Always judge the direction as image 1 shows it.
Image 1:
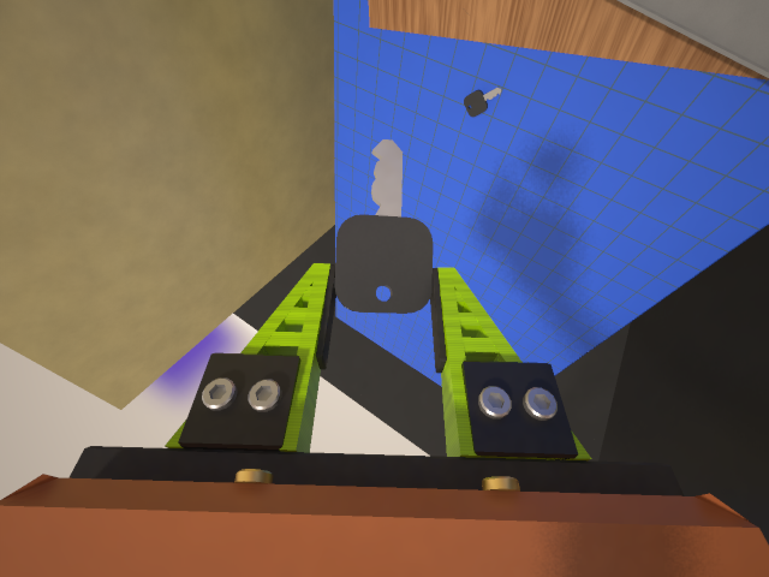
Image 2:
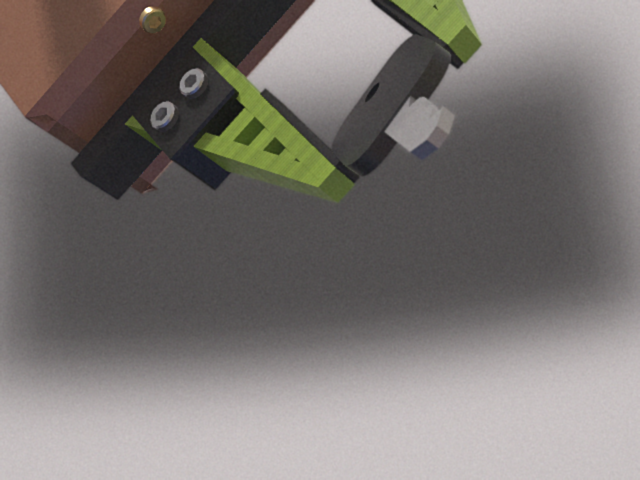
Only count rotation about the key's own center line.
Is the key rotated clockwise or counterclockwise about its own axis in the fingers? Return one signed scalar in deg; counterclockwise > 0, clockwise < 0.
-7
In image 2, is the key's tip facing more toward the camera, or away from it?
Toward
